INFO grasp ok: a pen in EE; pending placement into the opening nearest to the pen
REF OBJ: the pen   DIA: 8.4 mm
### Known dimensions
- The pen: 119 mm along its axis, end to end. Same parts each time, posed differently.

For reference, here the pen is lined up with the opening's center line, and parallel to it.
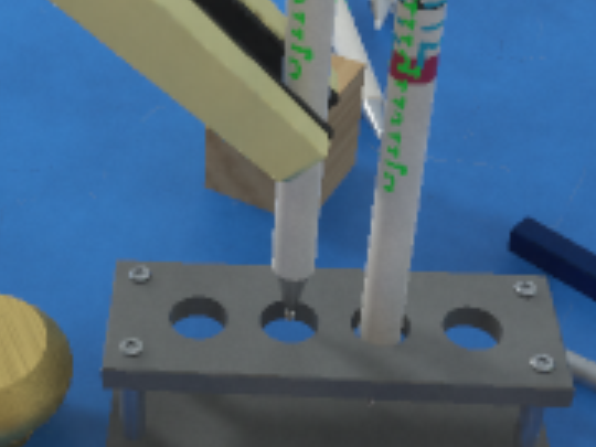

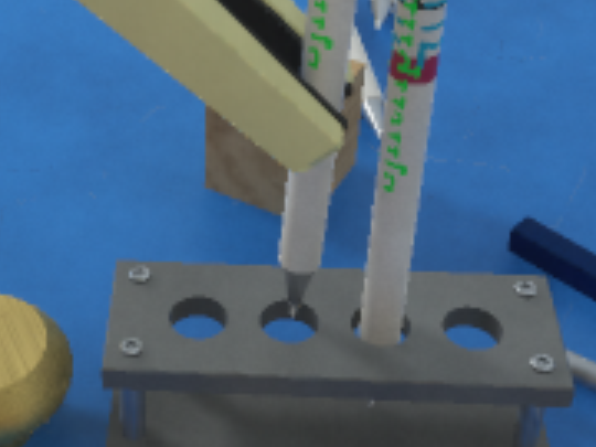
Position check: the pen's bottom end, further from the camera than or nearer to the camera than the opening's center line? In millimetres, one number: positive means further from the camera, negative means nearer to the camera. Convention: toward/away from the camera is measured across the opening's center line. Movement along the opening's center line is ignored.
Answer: +1.5
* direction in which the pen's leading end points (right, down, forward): [-0.05, 0.83, 0.56]

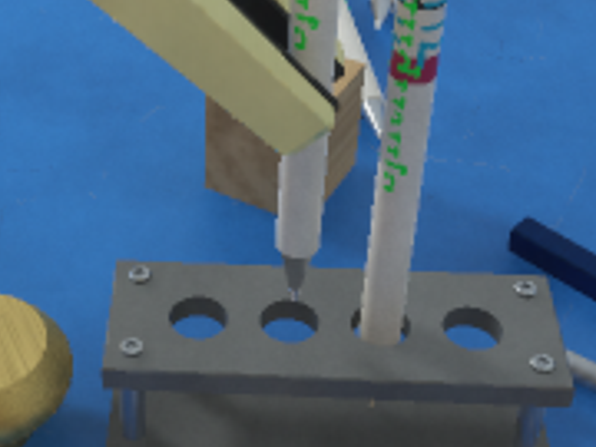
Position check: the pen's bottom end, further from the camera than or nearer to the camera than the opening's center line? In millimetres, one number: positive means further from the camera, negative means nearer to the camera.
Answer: -1.4
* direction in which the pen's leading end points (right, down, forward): [0.00, 0.81, 0.58]
